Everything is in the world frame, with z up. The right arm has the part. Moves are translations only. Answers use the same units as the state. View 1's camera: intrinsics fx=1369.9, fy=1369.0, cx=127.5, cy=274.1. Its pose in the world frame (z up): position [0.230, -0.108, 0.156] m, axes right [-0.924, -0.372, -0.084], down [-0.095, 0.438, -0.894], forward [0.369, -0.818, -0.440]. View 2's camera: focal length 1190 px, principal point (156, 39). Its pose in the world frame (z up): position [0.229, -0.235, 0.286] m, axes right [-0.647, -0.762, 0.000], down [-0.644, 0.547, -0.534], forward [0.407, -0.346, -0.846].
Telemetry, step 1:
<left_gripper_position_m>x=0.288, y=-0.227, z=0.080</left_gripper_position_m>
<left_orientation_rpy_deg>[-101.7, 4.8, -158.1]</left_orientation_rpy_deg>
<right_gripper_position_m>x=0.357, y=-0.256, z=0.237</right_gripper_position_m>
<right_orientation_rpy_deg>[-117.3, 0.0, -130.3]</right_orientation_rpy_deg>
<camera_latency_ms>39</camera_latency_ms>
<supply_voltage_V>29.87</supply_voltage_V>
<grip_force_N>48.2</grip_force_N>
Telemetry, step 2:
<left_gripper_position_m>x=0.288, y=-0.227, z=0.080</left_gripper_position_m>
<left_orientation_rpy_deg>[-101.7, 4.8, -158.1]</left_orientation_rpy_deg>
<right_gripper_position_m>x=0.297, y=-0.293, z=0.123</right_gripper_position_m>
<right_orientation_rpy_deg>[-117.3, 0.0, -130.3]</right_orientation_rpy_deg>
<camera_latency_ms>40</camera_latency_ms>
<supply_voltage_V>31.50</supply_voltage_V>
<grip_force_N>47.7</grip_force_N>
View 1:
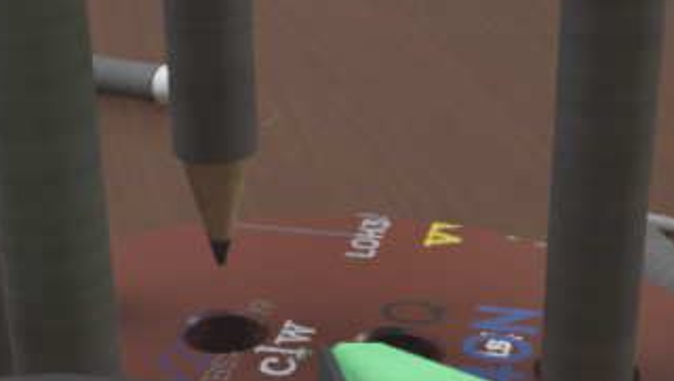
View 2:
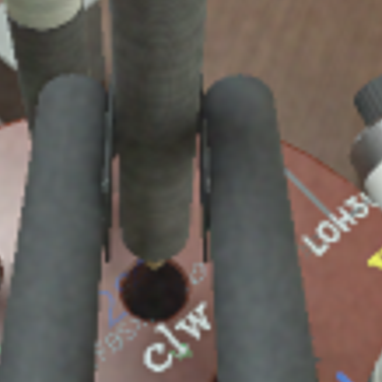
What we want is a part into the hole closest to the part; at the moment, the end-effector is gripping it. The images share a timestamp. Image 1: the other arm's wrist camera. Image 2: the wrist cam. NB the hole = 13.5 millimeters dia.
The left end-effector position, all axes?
x=0.288, y=-0.227, z=0.080

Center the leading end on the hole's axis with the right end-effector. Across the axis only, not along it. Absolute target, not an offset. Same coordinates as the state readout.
x=0.297, y=-0.293, z=0.123
